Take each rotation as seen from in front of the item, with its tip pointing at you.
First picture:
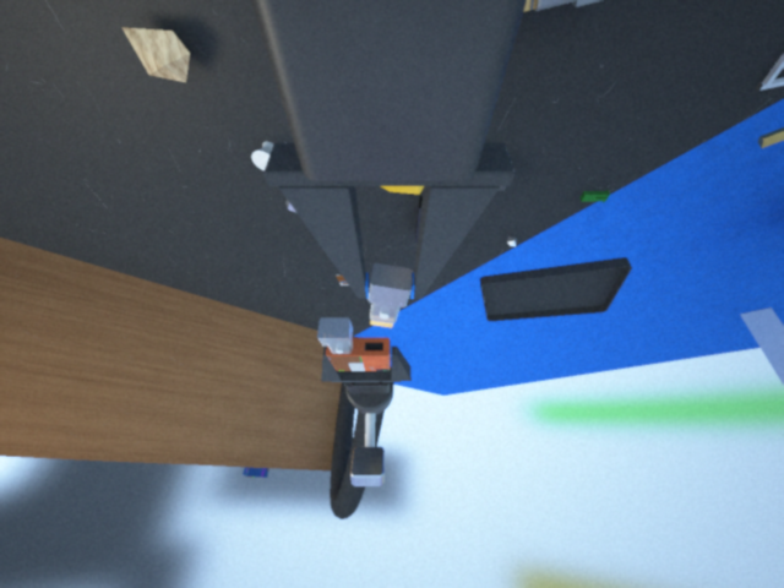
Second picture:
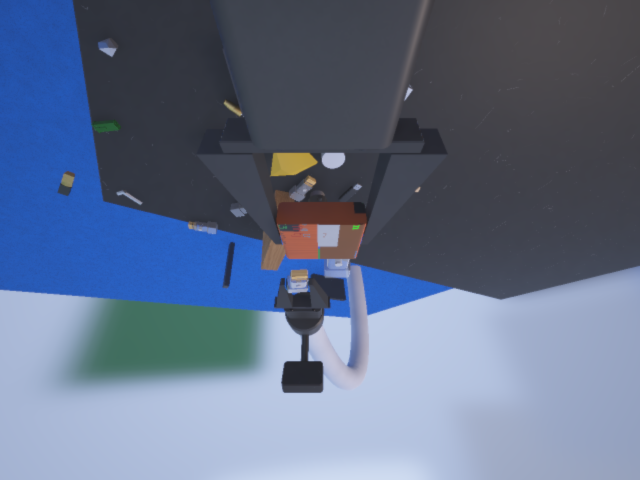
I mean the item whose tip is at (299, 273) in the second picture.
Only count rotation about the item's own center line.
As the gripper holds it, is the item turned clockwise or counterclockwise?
Counterclockwise
